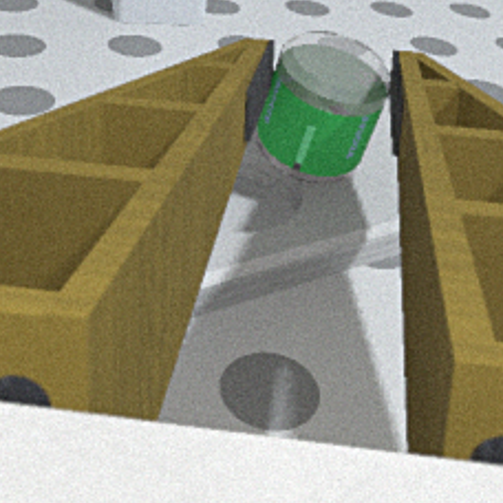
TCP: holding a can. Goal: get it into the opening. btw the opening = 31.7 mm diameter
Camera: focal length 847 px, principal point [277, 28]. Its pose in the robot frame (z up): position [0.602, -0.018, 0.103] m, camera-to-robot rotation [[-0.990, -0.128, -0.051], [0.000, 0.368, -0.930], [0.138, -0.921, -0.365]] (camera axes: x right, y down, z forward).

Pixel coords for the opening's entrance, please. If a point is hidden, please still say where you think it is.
[226, 186]

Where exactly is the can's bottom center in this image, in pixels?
[305, 150]

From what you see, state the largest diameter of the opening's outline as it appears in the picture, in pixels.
153 px

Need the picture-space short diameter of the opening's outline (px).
83 px

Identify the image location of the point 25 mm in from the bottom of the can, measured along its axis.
[338, 61]

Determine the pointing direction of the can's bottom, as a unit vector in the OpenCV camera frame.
[-0.26, 0.82, 0.52]

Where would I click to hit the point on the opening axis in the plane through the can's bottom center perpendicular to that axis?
[227, 176]

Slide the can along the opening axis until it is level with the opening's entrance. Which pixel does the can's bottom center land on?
[303, 159]

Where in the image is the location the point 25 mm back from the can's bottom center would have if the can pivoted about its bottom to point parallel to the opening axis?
[323, 48]

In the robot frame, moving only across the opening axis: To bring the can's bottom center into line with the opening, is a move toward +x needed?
Yes

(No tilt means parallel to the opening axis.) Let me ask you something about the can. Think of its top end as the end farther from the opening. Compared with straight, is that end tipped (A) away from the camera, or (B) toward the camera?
B

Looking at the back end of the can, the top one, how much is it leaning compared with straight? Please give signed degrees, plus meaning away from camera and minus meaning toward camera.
-10°

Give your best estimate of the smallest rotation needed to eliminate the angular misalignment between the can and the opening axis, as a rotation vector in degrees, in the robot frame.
[10, 7, 0]

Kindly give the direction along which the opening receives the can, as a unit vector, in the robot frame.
[0.00, 0.00, -1.00]

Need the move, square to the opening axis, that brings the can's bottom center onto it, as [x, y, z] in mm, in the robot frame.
[16.6, 14.9, 0.0]

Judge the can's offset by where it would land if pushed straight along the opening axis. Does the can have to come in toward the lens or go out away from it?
in

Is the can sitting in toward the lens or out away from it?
out

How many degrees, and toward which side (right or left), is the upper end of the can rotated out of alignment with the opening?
8° to the right

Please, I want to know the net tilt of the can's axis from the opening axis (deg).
13°
